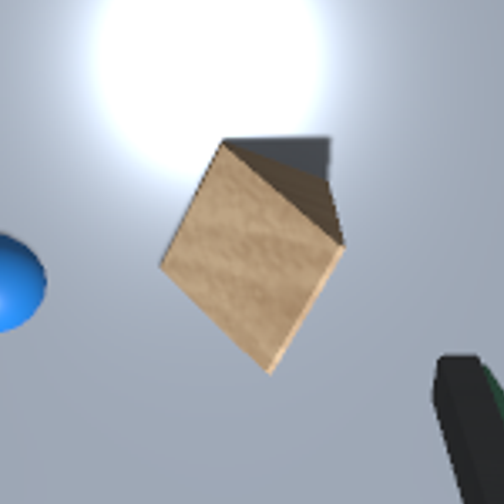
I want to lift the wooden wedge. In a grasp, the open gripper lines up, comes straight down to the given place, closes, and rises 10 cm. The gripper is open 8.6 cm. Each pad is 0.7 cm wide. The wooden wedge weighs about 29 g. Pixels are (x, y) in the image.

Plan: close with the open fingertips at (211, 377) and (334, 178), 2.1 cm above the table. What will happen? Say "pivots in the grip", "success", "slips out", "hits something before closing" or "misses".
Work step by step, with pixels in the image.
Way in: clear.
The fingers overlap it by 2.0 cm from their tips.
Width at the pads: 5.0 cm
Once gripped, the pads press on it head-on.
Weight: about 29 g
Center of mass: (261, 252), 0.6 cm horizontally from the middle of where it's gripped
The pads can hold that.
Answer: success
